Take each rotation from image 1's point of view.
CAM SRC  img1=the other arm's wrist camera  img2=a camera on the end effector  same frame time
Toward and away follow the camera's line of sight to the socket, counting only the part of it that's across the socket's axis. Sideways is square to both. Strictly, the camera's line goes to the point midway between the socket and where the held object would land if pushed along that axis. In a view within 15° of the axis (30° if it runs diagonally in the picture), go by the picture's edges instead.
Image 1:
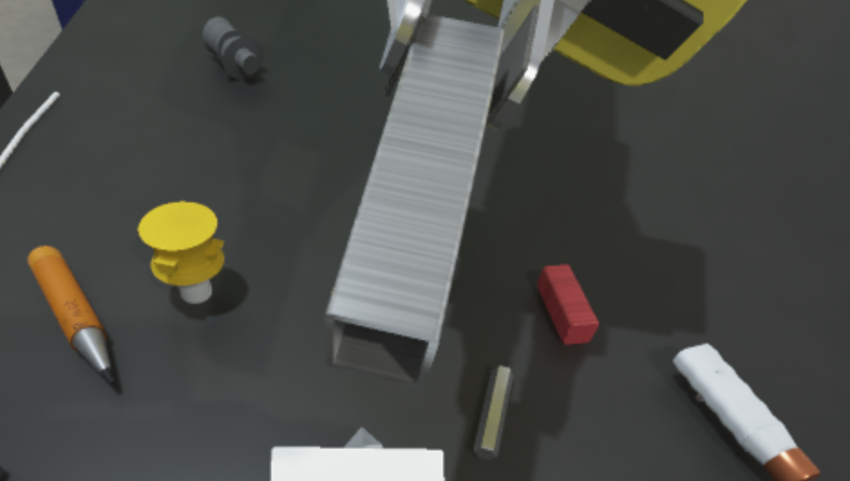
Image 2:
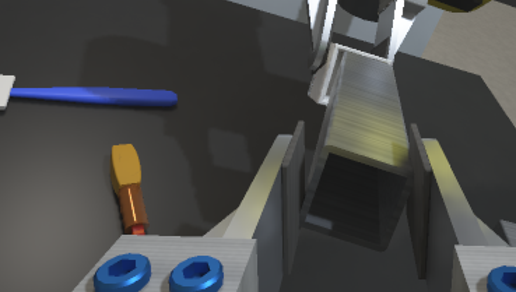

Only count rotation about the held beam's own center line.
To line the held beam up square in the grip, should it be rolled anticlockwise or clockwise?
Clockwise
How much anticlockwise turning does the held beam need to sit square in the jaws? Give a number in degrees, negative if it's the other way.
-18
